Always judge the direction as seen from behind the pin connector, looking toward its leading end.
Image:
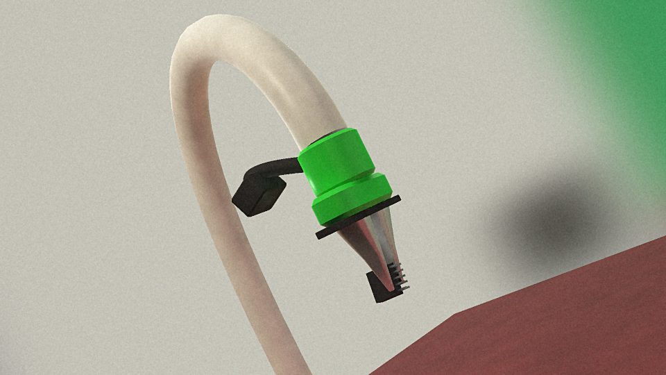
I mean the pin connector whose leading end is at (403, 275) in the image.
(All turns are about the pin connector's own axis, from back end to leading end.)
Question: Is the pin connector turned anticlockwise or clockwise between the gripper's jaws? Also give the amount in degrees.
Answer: 14° anticlockwise
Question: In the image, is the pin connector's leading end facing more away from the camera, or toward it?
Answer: toward
